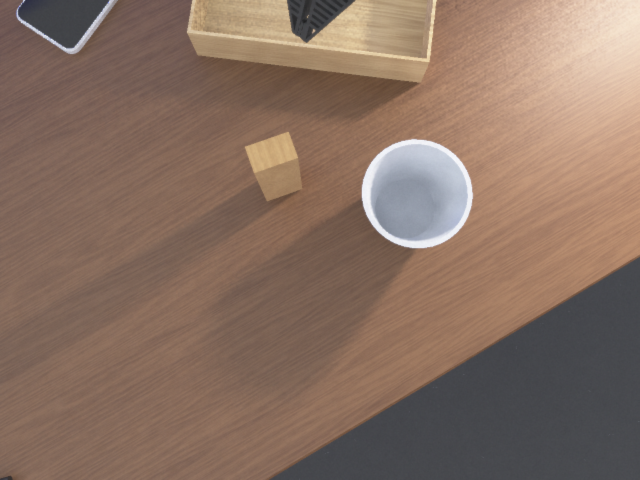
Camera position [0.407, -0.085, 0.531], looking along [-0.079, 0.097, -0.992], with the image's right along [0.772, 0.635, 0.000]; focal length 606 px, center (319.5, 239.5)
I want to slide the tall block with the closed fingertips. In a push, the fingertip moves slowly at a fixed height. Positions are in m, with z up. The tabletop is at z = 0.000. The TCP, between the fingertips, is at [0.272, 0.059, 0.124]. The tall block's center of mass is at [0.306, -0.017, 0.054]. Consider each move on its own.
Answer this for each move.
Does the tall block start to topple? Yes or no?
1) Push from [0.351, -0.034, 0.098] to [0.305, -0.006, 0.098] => Yes
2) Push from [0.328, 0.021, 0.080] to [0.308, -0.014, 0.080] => Yes
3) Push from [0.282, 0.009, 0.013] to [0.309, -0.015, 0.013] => No
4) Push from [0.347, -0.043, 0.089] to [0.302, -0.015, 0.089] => Yes
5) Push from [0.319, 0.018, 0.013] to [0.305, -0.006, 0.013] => No
